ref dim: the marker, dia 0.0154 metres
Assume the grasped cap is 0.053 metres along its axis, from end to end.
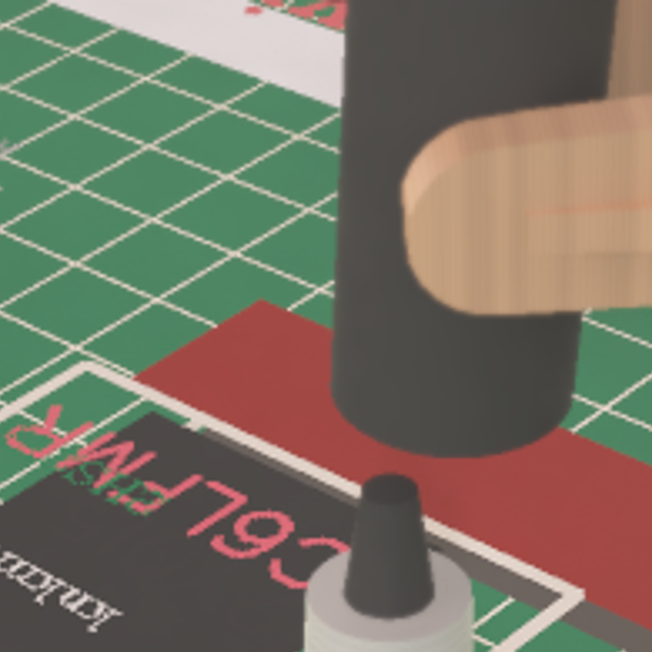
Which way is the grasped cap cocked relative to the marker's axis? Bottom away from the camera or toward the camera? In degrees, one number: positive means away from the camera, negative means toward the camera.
1
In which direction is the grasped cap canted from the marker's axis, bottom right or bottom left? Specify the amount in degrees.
left, 2 degrees
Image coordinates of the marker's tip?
[389, 489]
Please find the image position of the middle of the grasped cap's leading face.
[450, 391]
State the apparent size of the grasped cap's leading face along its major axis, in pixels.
243 px
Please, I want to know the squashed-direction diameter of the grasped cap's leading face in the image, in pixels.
134 px
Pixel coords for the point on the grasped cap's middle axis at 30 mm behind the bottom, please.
[477, 39]
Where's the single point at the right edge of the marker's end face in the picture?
[418, 489]
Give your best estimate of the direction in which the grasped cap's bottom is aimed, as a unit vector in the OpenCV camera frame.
[0.03, 0.74, 0.67]
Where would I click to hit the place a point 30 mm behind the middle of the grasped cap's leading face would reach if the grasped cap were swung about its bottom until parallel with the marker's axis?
[460, 35]
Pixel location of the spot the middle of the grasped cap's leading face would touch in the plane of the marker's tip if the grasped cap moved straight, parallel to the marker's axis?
[448, 486]
